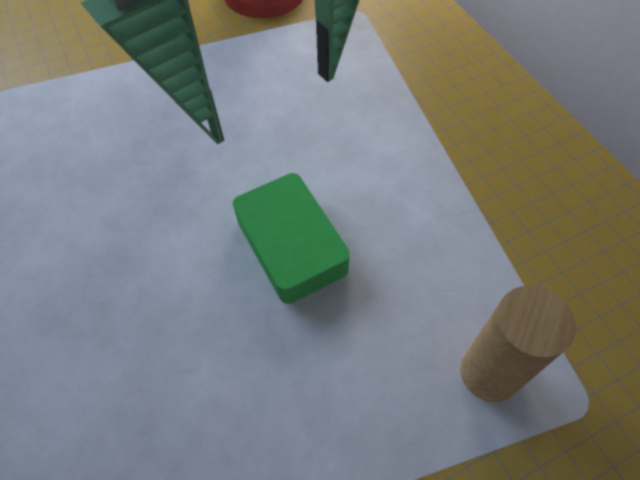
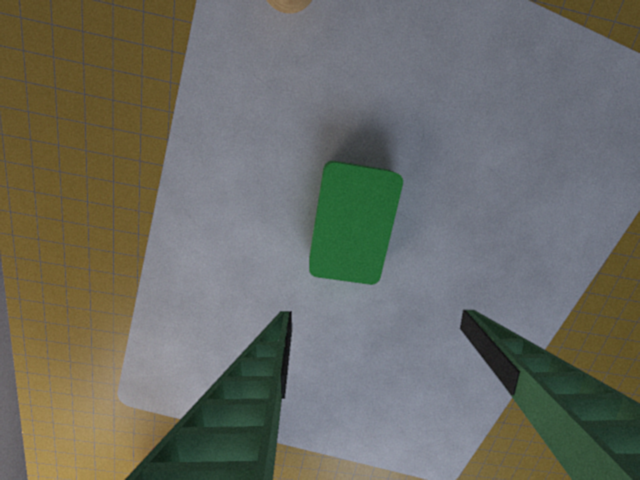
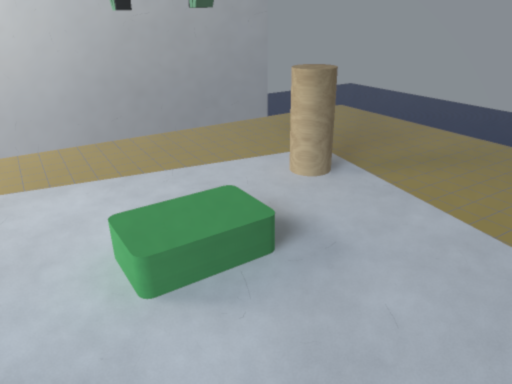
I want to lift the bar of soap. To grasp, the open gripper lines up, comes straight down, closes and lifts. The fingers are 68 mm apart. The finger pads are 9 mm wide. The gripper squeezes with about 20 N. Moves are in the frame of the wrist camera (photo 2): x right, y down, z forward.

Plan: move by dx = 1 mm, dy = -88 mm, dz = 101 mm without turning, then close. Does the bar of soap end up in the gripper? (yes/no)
no

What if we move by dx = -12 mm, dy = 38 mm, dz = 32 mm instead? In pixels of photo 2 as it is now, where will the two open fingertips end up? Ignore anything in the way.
[274, 380] and [408, 378]

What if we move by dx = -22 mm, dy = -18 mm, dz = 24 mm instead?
[251, 270] and [393, 269]

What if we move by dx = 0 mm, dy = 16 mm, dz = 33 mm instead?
[298, 334] and [431, 333]

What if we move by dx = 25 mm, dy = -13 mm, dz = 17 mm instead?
[350, 282] and [498, 281]
